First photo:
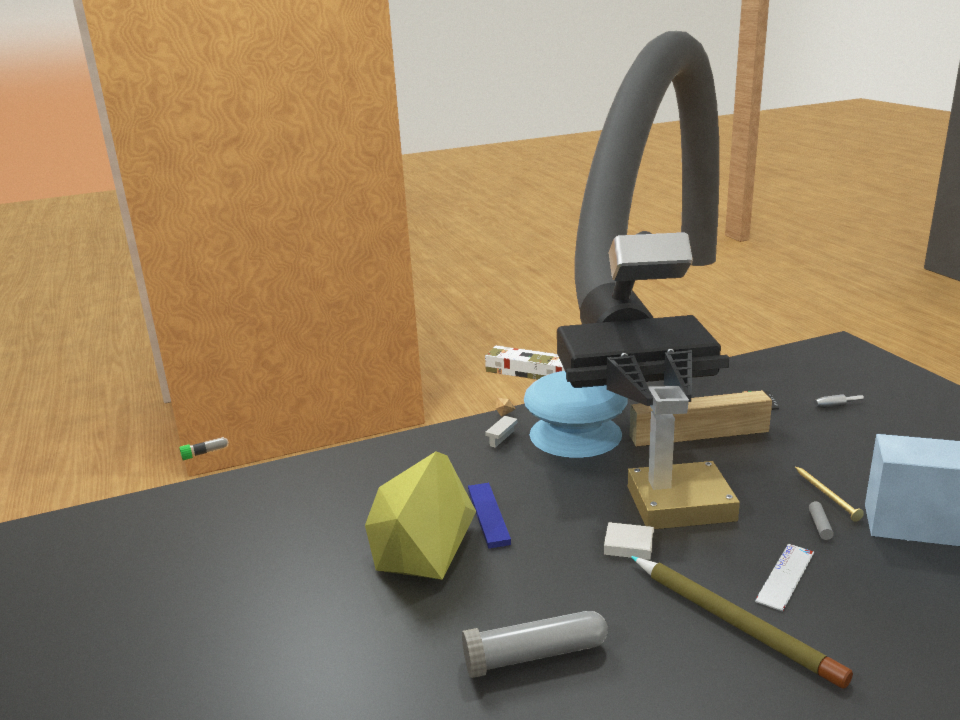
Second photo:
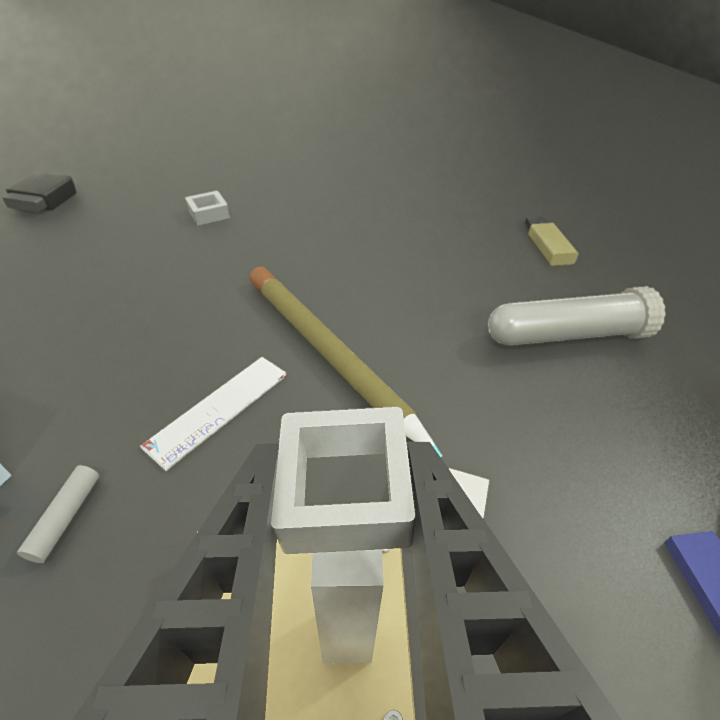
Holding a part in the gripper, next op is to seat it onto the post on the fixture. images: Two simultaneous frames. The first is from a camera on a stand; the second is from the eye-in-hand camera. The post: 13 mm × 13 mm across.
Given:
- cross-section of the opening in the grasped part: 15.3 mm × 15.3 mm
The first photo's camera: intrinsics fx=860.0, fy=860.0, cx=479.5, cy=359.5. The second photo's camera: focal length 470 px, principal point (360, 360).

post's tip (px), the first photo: (662, 414)
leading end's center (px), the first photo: (666, 406)
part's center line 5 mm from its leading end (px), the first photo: (667, 400)
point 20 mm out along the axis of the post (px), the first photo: (664, 388)
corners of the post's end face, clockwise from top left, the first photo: (651, 410), (669, 409), (674, 418), (656, 419)
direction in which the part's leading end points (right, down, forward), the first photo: [-0.02, 0.91, 0.41]
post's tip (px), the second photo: (347, 549)
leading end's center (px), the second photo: (346, 491)
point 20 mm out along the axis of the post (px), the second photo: (347, 497)
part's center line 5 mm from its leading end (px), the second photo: (344, 477)
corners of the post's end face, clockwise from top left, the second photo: (314, 517), (380, 516), (383, 585), (310, 586)
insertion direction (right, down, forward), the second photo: [-0.02, 0.70, 0.71]
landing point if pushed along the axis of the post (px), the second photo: (346, 515)
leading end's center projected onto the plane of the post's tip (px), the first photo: (665, 419)
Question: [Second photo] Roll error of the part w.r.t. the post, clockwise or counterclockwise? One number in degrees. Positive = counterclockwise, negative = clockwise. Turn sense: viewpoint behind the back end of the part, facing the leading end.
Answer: 1
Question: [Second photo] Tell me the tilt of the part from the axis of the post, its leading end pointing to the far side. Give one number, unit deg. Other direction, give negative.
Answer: 0
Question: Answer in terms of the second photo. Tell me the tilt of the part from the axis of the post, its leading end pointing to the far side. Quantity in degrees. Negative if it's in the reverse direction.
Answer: 0
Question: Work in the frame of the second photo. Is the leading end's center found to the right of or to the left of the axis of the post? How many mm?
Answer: 0.1 mm left
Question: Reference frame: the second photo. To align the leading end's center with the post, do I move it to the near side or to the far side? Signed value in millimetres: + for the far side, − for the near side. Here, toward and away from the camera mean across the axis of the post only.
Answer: -6.8
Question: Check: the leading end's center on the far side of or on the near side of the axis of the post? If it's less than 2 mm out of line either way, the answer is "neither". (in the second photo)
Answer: far side
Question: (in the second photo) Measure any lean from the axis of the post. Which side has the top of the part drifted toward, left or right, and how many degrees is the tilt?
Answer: Left, 4°
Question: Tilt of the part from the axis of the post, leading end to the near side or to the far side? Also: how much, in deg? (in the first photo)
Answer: 1° to the near side
